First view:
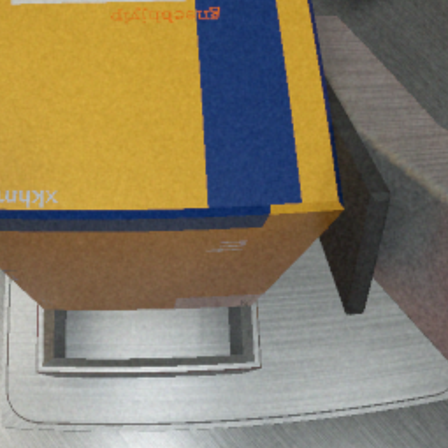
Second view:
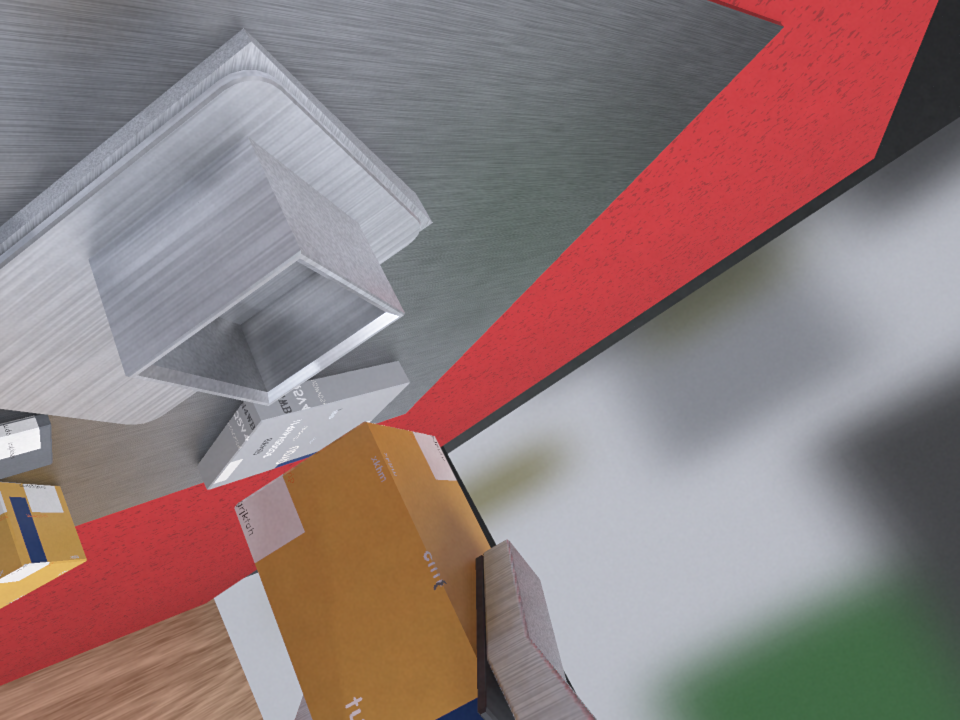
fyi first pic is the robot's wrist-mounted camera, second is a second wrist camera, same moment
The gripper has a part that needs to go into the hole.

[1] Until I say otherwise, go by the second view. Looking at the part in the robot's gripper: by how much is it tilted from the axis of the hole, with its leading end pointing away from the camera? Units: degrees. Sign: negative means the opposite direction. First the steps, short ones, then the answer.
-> If it were straight, the part would be seen about 73° from end-on
It's seen about 74° from end-on
Its rear end leans 74 - 73 = 1° away from the camera, so its leading end points toward the camera
Answer: -1
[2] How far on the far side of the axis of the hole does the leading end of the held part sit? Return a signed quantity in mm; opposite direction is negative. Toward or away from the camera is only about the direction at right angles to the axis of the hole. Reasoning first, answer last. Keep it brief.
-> Leading end at [342, 466], hole at [282, 342]
Gap along the axis ≈ 32.3 mm
Pushed straight in, it lands at [289, 345]
Its miss has a component of 5.1 px away from the camera
Scale that way ≈ 2.05 px/mm
Offset = 5.1 / 2.05 = 2.5 mm
Answer: +2.5
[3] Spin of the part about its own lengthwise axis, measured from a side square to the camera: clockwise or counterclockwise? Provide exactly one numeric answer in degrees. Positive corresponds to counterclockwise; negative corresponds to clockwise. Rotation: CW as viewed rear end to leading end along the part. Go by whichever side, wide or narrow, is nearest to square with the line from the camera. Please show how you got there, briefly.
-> Across its leading end, its midline runs from [285, 502] to [400, 429]
Square to the camera, that would run from [271, 498] to [408, 435]
So it's rolled about 27° counterclockwise
Answer: +27
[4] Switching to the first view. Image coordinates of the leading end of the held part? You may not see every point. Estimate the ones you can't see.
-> [145, 212]
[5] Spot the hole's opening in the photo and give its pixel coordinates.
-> [146, 266]
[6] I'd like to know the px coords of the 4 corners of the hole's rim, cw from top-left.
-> [56, 179], [233, 176], [244, 353], [52, 357]
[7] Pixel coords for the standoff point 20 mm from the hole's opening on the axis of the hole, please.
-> [146, 245]
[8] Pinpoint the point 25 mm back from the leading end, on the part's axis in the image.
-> [144, 160]
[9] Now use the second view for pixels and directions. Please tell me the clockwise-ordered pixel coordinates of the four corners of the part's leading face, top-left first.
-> [237, 503], [364, 421], [430, 435], [324, 501]
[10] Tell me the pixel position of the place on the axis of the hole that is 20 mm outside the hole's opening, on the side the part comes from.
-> [313, 416]
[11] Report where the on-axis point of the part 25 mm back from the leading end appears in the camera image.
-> [389, 573]
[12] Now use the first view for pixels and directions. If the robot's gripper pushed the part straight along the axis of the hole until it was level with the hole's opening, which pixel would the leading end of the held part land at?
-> [146, 253]
